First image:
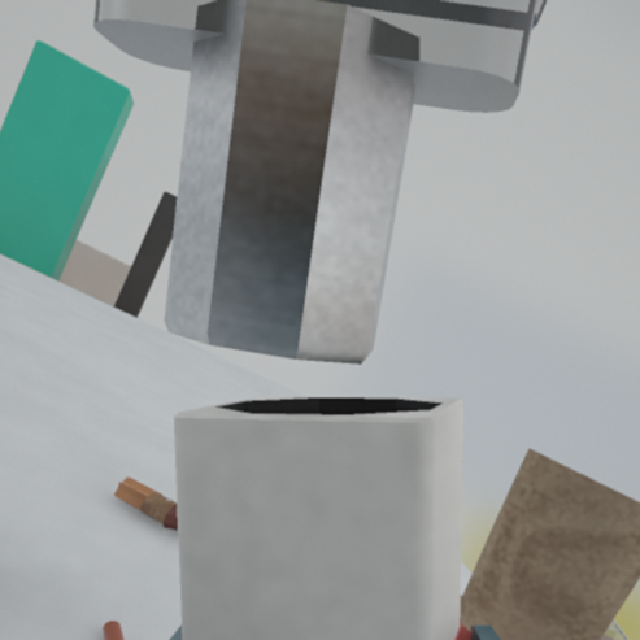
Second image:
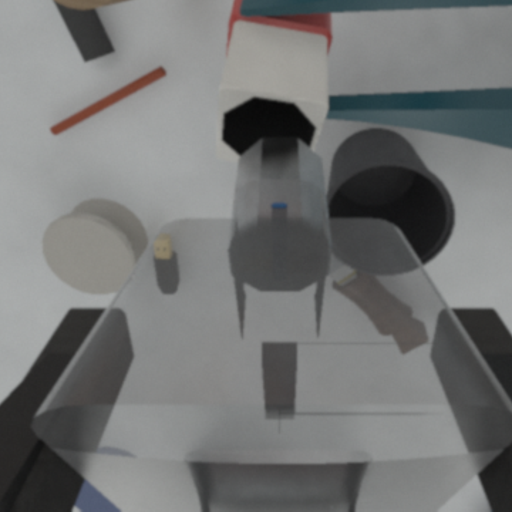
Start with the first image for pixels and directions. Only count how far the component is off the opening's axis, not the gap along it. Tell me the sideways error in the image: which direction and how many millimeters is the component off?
Left, 6.2 mm
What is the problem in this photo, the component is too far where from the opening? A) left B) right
A
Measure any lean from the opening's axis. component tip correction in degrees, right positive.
9
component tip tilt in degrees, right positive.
-9
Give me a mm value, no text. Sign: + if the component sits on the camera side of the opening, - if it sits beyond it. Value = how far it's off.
2.6
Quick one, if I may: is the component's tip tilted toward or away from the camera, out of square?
Away
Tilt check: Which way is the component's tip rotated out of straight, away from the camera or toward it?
The tip is rotated 4° away from the camera.
